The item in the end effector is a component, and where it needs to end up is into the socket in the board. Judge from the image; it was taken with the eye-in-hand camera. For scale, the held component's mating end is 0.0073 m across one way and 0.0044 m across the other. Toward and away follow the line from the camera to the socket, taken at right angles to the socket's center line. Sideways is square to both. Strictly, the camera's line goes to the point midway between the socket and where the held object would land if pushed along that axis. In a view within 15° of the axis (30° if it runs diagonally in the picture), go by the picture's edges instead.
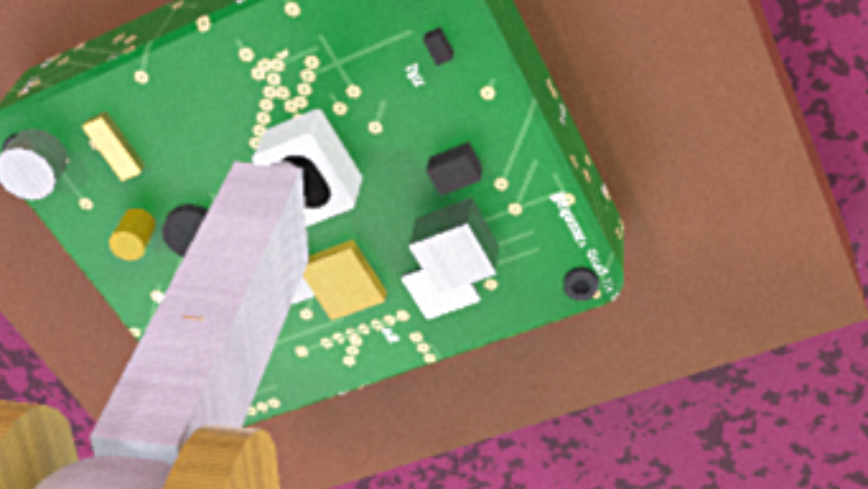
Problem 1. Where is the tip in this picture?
[284, 186]
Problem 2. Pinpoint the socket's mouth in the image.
[304, 182]
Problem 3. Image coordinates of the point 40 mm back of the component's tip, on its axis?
[174, 425]
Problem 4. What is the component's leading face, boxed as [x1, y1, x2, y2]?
[264, 159, 303, 212]
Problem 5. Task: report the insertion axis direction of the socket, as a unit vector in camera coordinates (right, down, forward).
[0.06, -0.60, 0.80]
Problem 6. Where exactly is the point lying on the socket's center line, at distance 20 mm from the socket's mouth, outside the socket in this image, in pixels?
[269, 276]
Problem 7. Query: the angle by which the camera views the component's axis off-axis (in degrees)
37 degrees
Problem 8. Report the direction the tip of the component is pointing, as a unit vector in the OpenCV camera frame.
[0.12, -0.63, 0.77]
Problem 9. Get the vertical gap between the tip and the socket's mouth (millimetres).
8.0 mm
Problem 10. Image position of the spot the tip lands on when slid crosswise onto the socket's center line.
[291, 217]
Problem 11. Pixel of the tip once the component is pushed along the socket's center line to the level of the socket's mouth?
[297, 151]
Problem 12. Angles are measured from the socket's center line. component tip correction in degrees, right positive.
-2
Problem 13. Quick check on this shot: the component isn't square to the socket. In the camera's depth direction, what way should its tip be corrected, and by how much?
Away from the camera, 3°
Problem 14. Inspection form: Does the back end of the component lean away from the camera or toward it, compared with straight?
The back end leans 3° away from the camera.
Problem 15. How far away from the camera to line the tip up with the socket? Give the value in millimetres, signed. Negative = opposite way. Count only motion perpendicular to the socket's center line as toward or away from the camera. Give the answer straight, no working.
3.8
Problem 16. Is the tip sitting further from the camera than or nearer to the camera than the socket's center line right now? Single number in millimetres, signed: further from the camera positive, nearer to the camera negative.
-3.8
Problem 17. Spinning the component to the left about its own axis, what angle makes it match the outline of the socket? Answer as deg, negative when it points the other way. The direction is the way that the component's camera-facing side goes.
28
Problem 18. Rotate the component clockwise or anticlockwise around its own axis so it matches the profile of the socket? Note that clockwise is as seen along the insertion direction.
Anticlockwise
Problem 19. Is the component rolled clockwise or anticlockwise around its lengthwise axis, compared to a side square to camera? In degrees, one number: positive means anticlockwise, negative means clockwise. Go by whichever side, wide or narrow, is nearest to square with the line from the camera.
24
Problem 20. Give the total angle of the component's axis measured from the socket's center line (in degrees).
4 degrees
